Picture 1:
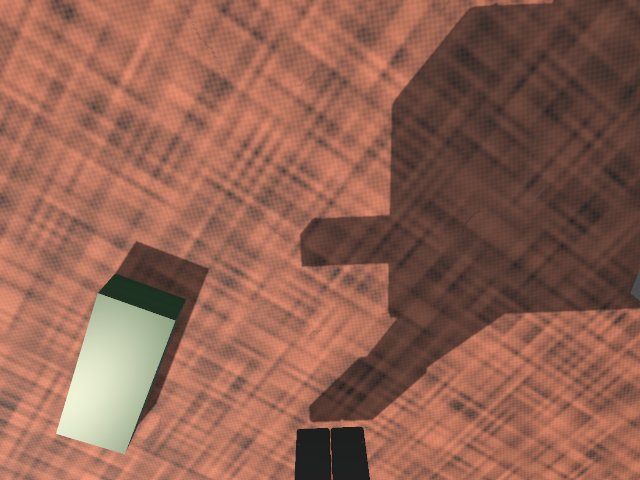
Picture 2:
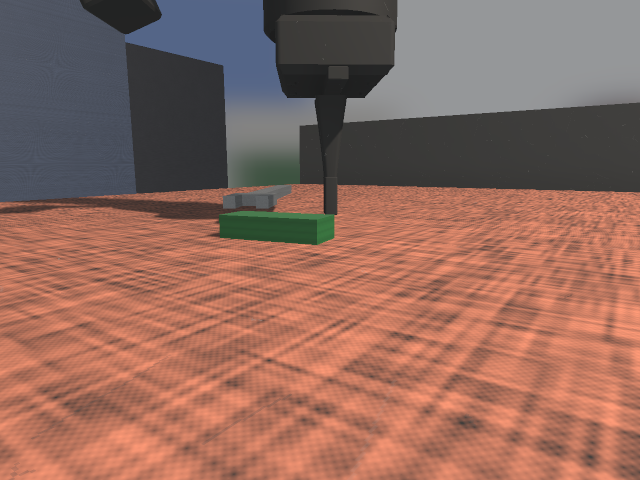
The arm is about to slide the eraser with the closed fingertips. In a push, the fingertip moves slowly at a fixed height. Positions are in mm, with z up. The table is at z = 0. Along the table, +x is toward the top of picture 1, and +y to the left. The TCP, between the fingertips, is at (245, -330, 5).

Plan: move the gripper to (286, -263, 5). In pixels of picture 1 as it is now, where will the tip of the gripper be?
(89, 326)

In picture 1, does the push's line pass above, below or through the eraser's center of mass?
Above it

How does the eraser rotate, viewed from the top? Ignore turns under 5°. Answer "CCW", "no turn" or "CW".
CCW
